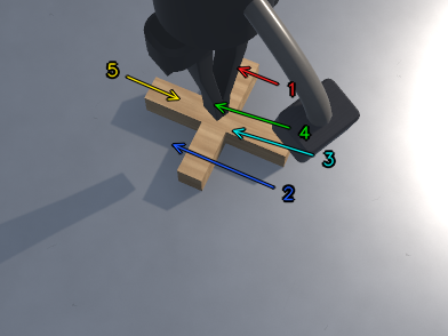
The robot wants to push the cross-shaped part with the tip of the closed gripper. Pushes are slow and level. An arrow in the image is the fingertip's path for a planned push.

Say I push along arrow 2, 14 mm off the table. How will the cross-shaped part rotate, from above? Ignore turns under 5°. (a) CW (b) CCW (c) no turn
a
